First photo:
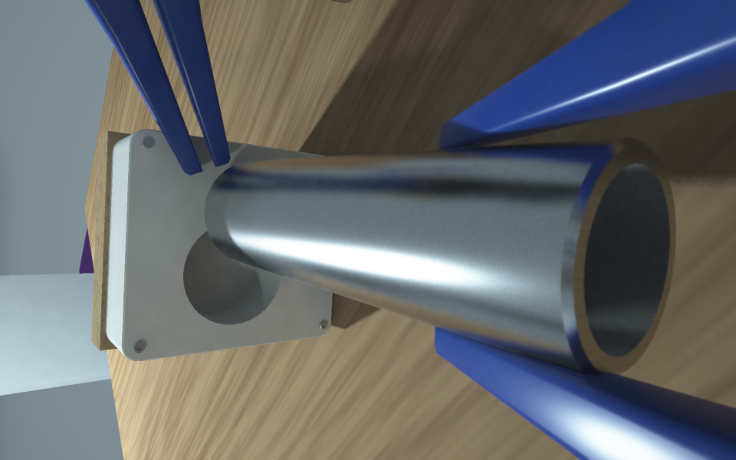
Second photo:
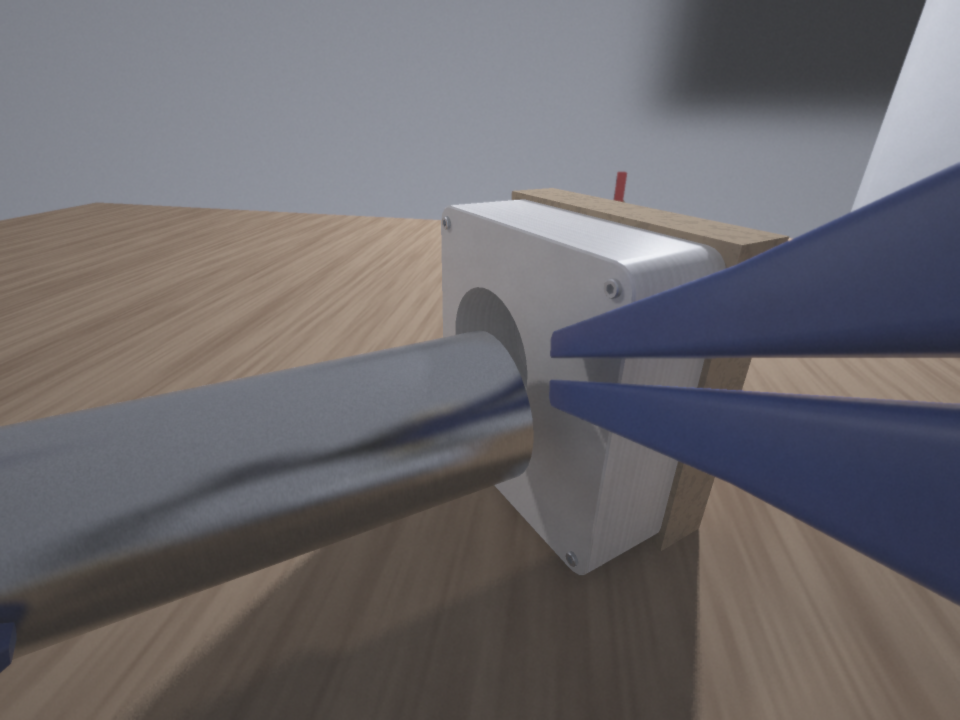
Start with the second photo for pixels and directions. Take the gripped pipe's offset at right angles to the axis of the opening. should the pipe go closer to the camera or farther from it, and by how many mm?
farther from the camera, 20.5 mm

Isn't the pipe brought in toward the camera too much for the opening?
Yes

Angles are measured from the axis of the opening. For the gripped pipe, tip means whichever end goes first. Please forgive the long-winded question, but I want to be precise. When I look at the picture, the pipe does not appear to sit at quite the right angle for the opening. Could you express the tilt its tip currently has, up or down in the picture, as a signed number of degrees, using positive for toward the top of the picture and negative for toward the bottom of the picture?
-2°

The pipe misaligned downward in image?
Yes

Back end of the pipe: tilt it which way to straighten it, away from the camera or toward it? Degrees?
Toward the camera, 2°
